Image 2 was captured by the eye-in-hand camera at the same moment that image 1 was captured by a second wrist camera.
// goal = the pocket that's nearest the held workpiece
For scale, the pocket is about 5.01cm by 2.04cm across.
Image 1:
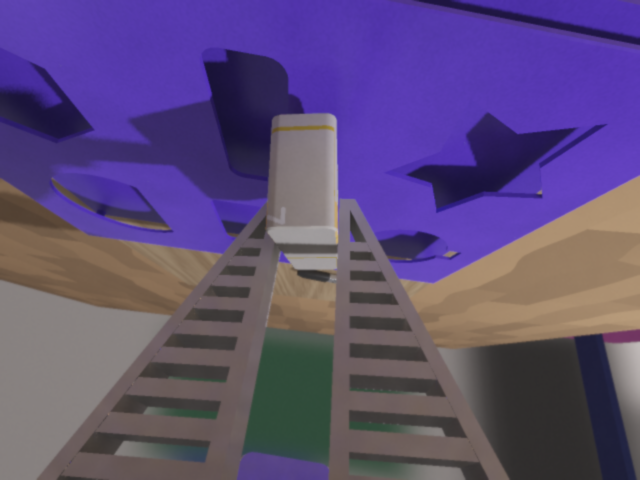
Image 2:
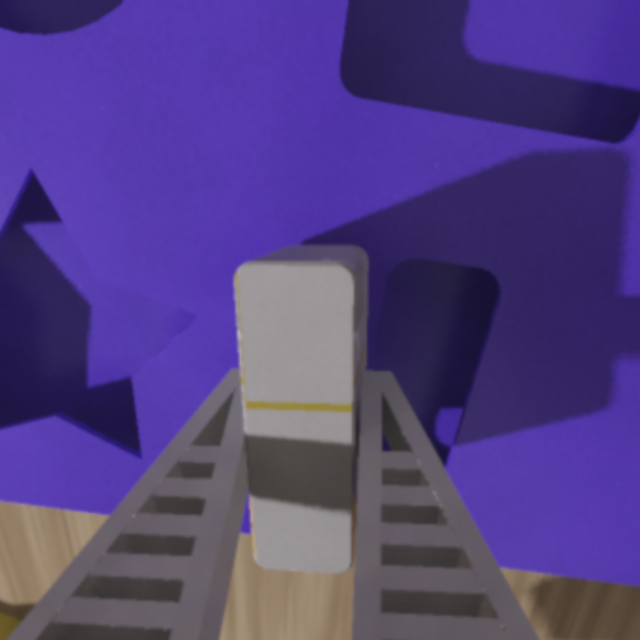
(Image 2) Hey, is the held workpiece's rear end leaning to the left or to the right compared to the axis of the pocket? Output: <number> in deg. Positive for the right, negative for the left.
-5
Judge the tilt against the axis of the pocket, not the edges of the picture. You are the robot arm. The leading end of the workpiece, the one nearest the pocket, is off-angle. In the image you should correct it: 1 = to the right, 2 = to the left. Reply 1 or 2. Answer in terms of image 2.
2
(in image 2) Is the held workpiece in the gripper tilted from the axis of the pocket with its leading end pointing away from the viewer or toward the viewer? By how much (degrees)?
Away, 7°
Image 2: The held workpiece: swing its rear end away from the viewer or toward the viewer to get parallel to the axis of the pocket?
Away
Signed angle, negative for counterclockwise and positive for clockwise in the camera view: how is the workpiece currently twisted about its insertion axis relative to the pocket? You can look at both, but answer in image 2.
-10°
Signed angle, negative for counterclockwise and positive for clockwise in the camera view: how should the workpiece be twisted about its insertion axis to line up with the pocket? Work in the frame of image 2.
10°
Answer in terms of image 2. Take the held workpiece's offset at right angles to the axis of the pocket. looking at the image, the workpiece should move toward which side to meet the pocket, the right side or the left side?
the right side
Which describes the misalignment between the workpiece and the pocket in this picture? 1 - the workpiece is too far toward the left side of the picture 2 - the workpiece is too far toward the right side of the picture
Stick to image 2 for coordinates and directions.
1
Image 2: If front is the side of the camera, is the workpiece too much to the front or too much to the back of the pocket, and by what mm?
Too much to the front, 8 mm.
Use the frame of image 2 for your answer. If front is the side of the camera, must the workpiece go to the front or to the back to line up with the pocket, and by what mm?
To the back, 8 mm.
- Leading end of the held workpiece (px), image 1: x=311, y=163
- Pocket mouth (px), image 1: x=252, y=132
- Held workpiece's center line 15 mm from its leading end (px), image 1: x=311, y=210
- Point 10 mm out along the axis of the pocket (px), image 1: x=245, y=160
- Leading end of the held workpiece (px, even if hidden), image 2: x=323, y=377
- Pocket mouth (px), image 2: x=416, y=395
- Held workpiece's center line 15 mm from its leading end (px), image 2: x=312, y=404
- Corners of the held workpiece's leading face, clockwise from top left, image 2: x=279, y=248, x=366, y=248, x=361, y=488, x=288, y=484
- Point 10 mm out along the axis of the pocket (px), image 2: x=423, y=418
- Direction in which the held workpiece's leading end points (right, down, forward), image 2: [0.12, -0.40, 0.91]
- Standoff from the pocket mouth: 5 mm
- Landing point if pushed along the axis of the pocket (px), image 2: x=324, y=366
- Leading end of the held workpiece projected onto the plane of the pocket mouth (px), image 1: x=313, y=149
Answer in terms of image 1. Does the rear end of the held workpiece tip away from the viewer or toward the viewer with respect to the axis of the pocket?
Away
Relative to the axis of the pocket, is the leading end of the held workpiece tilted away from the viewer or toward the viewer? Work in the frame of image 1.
Toward
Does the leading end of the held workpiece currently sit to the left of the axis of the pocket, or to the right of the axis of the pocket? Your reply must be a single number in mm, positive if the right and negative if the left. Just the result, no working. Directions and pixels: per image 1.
+19
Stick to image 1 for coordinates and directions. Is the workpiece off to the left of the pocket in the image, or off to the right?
It's off to the right.
